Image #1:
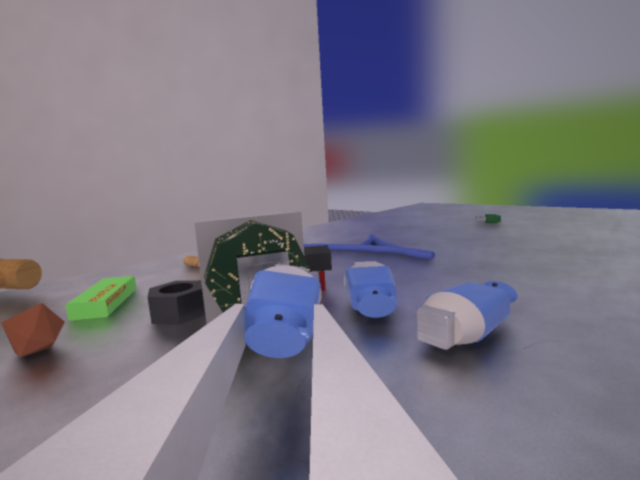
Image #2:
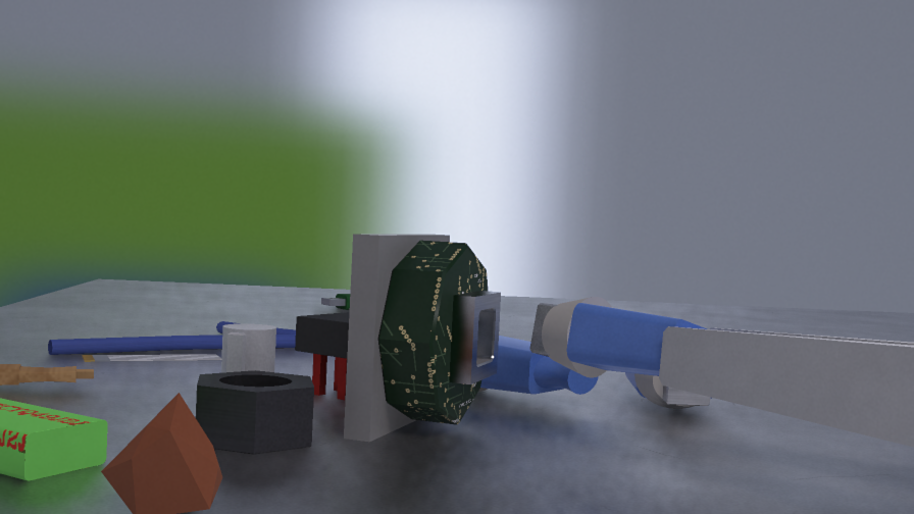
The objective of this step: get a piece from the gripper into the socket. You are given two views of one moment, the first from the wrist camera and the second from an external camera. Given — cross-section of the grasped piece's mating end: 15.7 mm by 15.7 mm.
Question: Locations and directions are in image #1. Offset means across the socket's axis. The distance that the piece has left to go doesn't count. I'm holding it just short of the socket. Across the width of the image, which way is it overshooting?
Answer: To the right.
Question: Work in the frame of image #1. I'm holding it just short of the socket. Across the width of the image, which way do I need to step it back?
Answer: To the left.
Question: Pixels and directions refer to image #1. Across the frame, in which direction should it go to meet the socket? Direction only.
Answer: left
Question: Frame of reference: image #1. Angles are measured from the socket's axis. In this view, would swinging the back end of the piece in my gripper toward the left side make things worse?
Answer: Yes
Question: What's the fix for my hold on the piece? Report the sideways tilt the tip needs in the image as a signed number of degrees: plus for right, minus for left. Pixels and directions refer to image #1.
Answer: -18°
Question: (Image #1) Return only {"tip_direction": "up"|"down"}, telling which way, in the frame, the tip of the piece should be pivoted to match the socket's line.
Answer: {"tip_direction": "down"}
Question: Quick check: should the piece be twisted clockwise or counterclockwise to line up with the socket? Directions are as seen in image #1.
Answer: counterclockwise
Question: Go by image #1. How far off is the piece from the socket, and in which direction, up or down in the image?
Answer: 3.0 mm up
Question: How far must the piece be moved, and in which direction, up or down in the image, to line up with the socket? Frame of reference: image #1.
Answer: 3.0 mm down
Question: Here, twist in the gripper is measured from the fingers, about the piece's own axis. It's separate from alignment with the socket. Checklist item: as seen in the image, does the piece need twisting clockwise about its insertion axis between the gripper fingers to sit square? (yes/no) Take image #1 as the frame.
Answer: No
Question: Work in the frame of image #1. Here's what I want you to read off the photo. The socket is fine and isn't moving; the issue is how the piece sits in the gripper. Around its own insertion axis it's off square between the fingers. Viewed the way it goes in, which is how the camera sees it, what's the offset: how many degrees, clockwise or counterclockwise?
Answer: 8 degrees clockwise
